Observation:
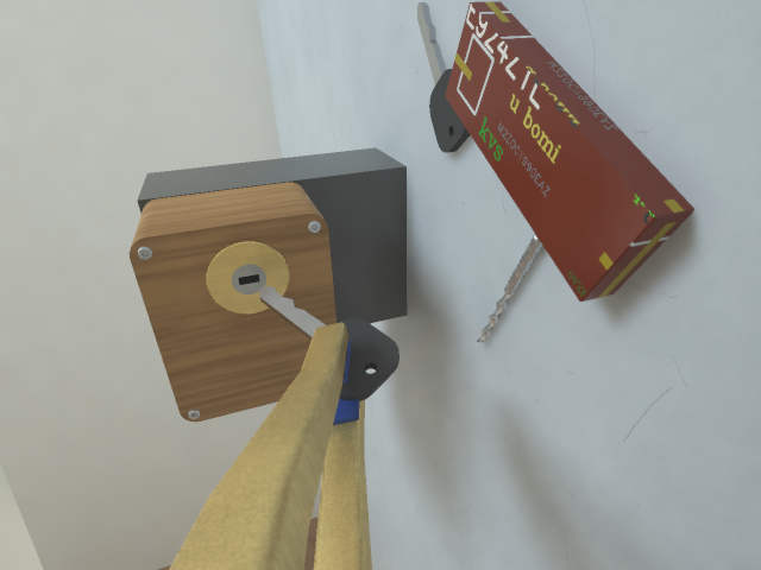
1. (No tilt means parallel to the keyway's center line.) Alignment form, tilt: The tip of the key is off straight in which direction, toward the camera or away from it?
The tip is off straight by 16° toward the camera.
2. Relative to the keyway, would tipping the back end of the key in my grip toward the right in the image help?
No
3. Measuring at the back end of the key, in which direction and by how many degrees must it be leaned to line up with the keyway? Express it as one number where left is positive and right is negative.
+29°
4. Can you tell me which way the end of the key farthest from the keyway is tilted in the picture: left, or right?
Right
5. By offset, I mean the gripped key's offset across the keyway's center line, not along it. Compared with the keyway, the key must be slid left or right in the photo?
Left
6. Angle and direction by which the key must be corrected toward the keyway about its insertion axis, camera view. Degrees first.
10° clockwise
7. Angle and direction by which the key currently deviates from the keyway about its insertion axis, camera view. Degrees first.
10° counterclockwise
